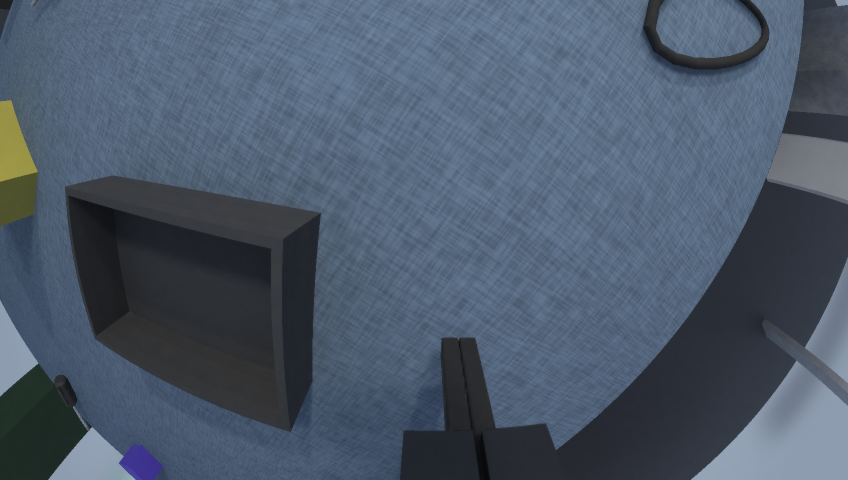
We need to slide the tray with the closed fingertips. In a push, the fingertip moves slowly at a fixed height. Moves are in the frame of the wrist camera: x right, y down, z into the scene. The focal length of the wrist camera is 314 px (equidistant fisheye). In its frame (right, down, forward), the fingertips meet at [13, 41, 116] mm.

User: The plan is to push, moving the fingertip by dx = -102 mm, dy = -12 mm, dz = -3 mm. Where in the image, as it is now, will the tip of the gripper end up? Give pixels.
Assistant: [216, 306]

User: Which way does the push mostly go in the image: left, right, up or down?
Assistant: left

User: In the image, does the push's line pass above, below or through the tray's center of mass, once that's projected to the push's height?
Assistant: Through it

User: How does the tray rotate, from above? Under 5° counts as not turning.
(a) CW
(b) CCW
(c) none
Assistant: c
